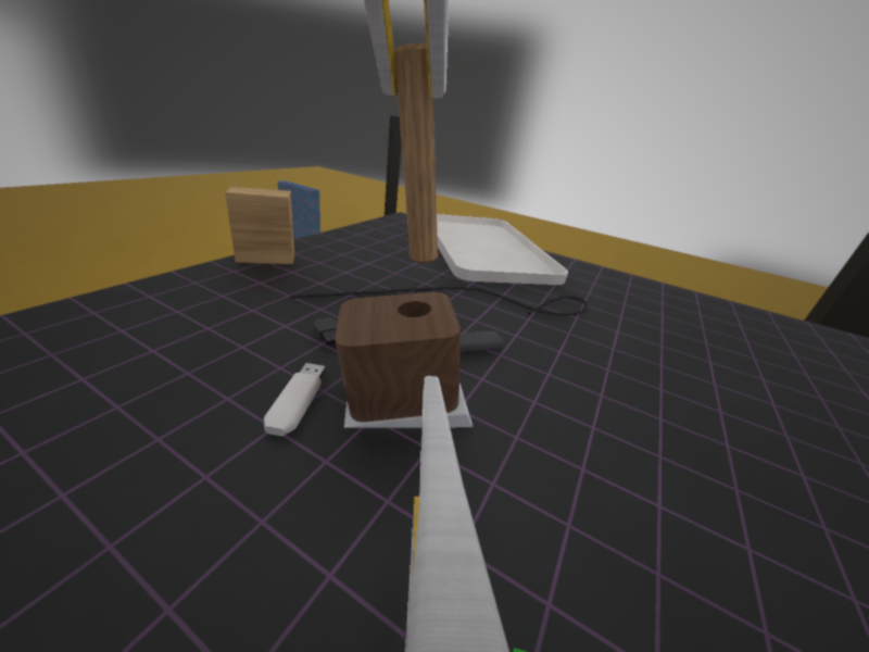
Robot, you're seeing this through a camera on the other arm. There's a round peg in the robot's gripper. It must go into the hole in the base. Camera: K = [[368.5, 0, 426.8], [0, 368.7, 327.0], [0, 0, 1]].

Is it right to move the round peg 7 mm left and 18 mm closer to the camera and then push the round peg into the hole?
Yes. It's already straight, so go ahead.
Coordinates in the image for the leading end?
(424, 259)
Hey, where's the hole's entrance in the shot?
(414, 308)
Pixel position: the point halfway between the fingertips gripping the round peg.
(413, 94)
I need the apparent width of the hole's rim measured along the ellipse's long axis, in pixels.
34 px
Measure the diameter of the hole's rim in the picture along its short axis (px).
16 px
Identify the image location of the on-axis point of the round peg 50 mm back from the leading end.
(418, 160)
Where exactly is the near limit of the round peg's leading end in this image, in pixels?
(424, 263)
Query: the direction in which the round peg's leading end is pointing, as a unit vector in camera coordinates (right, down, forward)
[0.05, 0.85, 0.52]
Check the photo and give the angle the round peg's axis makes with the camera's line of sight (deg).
69 degrees
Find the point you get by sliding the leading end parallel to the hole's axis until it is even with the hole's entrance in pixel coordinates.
(425, 293)
